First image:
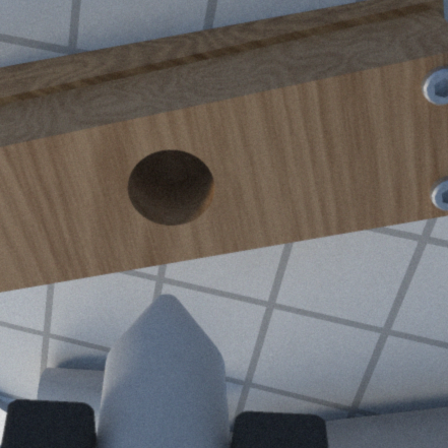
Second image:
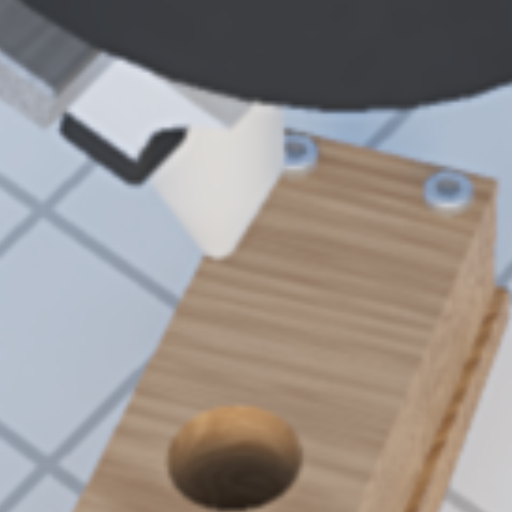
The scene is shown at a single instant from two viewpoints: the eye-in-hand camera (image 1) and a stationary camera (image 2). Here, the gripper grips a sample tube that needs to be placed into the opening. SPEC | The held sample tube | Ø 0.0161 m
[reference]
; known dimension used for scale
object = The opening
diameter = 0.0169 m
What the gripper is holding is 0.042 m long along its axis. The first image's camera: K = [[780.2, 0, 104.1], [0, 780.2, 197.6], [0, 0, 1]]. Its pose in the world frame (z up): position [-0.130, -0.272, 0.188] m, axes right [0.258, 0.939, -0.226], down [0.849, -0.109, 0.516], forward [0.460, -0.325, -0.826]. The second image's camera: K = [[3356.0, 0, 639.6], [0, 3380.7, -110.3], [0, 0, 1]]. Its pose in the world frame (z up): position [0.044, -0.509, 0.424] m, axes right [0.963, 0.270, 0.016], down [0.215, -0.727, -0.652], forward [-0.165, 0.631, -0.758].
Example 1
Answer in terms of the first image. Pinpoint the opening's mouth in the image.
(170, 188)

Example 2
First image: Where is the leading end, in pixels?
(166, 304)

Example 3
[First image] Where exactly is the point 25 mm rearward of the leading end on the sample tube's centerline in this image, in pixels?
(163, 428)

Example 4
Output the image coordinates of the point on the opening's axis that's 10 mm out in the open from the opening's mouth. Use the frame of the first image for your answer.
(170, 215)

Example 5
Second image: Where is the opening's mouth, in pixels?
(234, 458)

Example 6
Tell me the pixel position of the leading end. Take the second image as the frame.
(217, 244)

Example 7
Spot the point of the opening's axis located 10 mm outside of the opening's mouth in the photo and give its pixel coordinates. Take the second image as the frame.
(232, 405)

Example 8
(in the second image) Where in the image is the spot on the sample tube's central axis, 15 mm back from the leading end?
(214, 154)

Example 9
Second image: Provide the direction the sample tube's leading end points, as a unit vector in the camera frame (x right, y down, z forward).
[-0.06, 0.75, 0.66]

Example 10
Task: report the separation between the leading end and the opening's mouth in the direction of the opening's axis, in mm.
38.4 mm

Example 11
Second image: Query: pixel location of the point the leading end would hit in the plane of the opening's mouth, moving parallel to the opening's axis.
(226, 455)

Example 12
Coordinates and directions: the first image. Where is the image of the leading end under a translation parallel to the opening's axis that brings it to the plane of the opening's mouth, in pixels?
(169, 183)

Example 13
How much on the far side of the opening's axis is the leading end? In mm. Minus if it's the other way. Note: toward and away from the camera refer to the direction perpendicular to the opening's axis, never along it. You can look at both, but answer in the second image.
0.5

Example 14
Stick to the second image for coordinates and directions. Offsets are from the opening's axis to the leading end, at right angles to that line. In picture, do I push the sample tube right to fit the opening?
Yes

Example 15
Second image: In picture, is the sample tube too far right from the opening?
No

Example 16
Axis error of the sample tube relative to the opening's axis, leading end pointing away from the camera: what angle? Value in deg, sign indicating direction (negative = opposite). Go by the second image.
0

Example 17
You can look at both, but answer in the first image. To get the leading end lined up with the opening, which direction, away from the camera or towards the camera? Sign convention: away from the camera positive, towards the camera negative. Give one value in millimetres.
1.1

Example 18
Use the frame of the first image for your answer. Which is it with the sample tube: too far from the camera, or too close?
Too close to the camera, 1.1 mm.
